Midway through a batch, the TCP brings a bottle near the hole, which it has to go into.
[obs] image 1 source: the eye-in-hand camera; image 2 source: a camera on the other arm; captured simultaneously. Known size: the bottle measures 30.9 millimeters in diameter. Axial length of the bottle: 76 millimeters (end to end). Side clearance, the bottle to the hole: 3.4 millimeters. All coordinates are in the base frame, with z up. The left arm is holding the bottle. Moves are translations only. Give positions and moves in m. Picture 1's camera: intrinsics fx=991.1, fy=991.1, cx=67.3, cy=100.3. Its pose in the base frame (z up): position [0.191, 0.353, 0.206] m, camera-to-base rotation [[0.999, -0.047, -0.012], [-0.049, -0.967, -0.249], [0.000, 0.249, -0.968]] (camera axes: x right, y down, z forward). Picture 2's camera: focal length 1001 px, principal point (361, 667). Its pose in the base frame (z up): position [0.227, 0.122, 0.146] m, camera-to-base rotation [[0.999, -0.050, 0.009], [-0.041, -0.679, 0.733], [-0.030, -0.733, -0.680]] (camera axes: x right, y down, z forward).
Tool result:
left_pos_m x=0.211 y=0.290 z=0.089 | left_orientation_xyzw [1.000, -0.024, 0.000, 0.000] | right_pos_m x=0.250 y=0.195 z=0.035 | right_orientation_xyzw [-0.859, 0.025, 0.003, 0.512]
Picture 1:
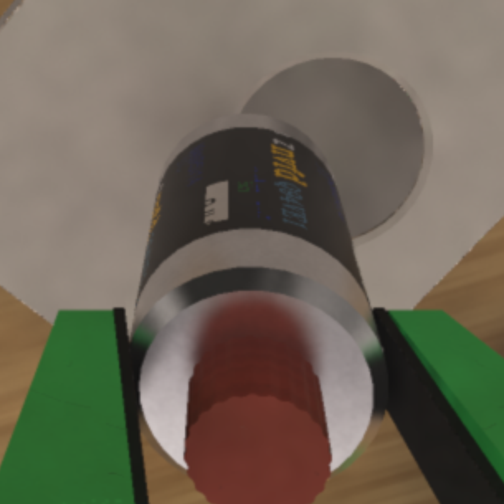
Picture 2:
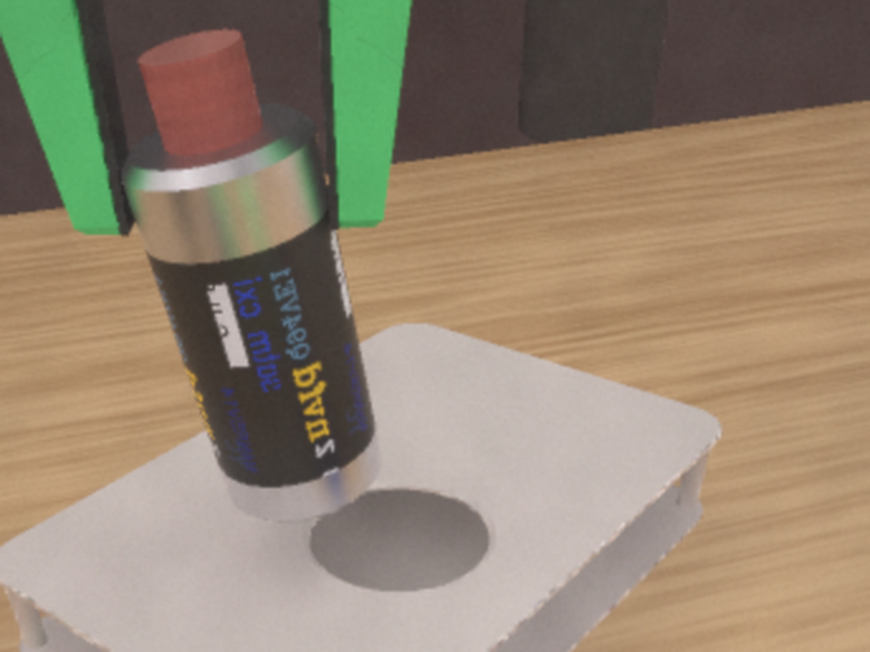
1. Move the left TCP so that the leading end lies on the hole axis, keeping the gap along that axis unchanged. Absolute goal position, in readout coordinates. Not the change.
x=0.229 y=0.292 z=0.089
